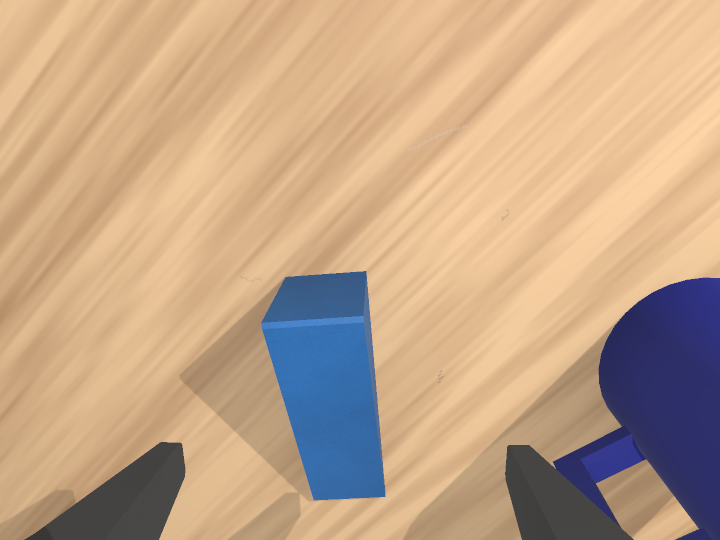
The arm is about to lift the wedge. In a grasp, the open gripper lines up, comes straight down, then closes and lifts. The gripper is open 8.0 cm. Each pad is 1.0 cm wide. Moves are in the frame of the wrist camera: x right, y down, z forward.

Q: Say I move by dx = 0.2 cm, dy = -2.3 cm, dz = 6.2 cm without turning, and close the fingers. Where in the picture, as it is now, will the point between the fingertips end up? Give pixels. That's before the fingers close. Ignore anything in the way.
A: [355, 334]

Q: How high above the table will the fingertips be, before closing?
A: 0.7 cm

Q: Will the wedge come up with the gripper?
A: Yes

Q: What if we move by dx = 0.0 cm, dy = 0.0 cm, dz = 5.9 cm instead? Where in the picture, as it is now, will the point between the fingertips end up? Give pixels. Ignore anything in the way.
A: [348, 400]

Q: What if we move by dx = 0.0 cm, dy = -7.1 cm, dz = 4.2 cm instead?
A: [347, 195]
